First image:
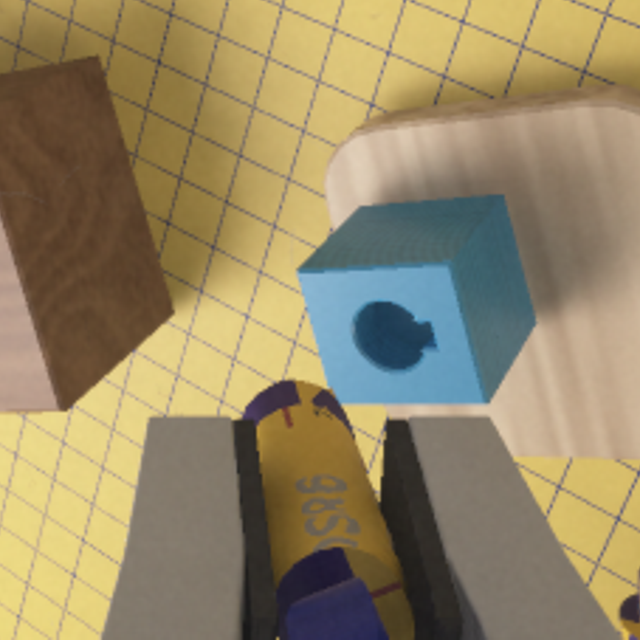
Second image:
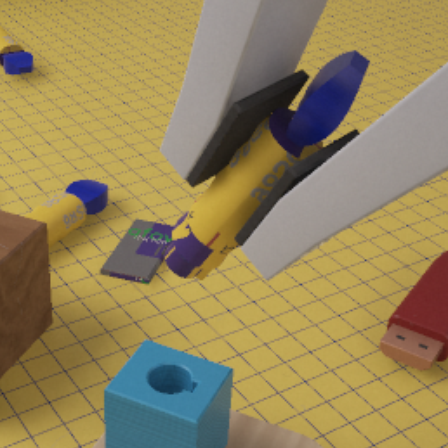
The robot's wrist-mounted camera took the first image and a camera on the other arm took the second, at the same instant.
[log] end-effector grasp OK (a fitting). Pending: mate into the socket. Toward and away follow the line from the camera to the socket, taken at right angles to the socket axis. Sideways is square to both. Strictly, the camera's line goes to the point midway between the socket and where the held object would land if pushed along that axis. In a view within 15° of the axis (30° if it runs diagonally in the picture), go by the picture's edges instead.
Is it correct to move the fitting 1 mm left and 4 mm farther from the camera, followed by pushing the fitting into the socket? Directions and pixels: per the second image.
Not yet. That move goes the wrong way. Tilt the fitting's tail end 29° left and 14° farther from the camera, pivoting on its tip. Turn it 8° clockwise, as seen from its tail end. Move the fitting 1 mm left and 4 mm closer to the camera. Then push it straight in.
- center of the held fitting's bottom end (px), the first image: x=290, y=414
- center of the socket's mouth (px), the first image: x=388, y=336
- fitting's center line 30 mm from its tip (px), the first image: x=329, y=565
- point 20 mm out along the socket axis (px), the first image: x=324, y=418
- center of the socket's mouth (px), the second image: x=170, y=377
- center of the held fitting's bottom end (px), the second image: x=181, y=262
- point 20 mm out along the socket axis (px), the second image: x=172, y=300
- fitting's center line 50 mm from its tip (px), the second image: x=340, y=84
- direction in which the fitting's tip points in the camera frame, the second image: [-0.49, 0.58, 0.65]
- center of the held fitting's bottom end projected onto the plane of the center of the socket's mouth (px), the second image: x=177, y=366
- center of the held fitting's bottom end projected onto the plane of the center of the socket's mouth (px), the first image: x=379, y=306
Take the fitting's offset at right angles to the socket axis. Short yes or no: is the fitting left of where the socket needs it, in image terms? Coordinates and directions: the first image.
Yes
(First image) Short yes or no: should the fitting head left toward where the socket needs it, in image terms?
No
